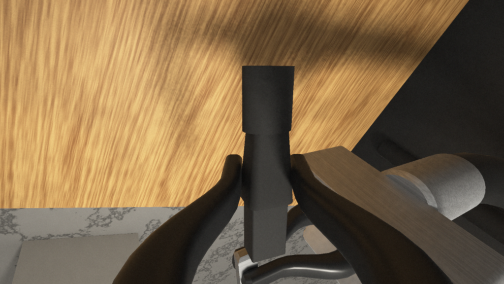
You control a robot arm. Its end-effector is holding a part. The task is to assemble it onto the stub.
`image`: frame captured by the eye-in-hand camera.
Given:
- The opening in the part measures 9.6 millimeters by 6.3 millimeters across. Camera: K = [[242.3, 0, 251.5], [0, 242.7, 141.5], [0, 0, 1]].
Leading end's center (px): [264, 249]
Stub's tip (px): [245, 252]
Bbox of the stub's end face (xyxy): [237, 246, 253, 257]
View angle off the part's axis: 49.5 degrees
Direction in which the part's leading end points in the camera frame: [-0.01, 0.96, 0.29]
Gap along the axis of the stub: 11.0 mm
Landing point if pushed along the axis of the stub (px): [264, 265]
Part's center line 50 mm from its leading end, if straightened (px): [264, 141]
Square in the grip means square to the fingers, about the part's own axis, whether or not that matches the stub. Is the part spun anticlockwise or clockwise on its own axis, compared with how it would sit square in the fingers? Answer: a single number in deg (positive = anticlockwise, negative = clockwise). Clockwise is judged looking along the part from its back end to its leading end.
20.5
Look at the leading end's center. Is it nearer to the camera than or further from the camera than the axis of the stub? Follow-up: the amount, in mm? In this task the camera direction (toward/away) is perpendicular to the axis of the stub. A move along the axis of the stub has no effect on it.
Nearer, 6.2 mm
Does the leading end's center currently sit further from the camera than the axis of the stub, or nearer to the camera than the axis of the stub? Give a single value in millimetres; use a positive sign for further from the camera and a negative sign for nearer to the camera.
-6.2
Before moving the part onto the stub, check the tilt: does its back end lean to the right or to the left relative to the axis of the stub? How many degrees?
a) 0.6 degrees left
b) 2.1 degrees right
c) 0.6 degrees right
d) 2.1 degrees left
b
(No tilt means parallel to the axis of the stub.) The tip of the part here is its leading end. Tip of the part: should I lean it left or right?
Right.
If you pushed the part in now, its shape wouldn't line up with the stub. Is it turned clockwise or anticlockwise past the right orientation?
It's turned clockwise past it.
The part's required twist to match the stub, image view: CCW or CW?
CCW
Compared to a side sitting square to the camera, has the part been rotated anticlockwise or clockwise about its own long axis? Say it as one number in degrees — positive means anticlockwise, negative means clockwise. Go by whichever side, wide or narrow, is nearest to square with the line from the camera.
24.1
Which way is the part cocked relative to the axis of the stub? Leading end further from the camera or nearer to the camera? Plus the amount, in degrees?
Nearer, 17.3 degrees
